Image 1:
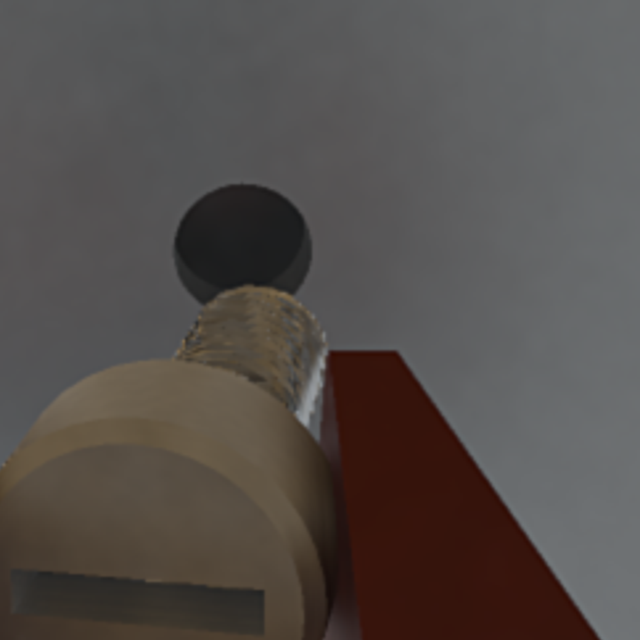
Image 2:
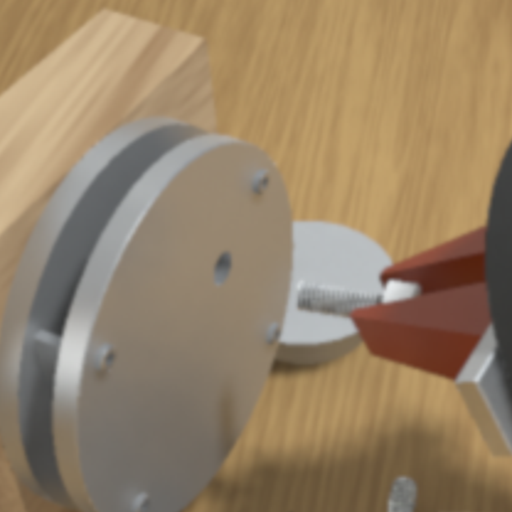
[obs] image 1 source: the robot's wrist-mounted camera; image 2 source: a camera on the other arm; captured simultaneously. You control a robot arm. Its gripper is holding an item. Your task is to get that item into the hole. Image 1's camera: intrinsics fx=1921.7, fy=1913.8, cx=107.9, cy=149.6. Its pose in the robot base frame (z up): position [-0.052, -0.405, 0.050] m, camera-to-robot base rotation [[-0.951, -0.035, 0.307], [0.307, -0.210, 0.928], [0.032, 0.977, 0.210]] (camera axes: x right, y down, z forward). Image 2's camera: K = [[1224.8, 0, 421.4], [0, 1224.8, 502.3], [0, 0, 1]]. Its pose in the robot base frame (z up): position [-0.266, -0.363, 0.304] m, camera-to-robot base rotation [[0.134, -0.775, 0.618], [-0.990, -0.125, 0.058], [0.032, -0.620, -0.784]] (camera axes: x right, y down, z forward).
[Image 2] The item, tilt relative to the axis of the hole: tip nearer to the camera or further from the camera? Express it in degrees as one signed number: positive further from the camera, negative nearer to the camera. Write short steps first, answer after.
If it were straight, the item would be seen about 68° from end-on
It's seen about 76° from end-on
Its back end leans 76 - 68 = 8° further from the camera, so its tip points nearer to the camera
Answer: -8
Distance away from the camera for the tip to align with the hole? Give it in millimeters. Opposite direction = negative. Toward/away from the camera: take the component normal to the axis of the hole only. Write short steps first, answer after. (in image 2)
Image 2: tip at (299, 295), hole at (222, 268)
Image 1: tip at (259, 351), hole at (242, 250)
Let g be the gap along the axis, d the offset away from image 2's camera, and s the offset downward in image 2
s ≈ 0.2 mm
In image 2 it looks 21.0 mm out along the axis: 0.9 g + 0.43 d = 21.0
In image 1 it looks 5.7 mm out along the axis: 0.27 g - 0.79 d - 0.55 s = 5.7
Solving: g = 23.1 mm, d = 0.5 mm
Answer: -0.5
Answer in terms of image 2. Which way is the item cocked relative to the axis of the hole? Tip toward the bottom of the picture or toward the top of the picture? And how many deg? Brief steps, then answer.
Tip at (299, 295)
10 mm back along its center line: (336, 301)
If it were straight, that would be at (333, 307)
The difference has a component of 6.2 px toward the top of the picture
At about 3.84 px/mm, that's 6.2 / 3.84 = 1.6 mm
Its back end leans asin(1.6 / 10) = 9° that way, so its tip points toward the bottom of the picture
Answer: down, 9°
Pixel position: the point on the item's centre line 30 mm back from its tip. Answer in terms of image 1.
(143, 586)
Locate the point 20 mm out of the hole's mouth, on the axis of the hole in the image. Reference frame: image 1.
(259, 342)
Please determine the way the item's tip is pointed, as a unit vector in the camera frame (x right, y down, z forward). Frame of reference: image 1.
[0.23, -0.22, 0.95]
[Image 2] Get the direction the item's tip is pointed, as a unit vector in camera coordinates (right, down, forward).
[-0.98, -0.18, 0.11]
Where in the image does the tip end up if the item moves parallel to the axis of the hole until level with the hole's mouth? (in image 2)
(223, 269)
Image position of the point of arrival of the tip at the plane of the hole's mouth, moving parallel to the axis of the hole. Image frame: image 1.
(239, 244)
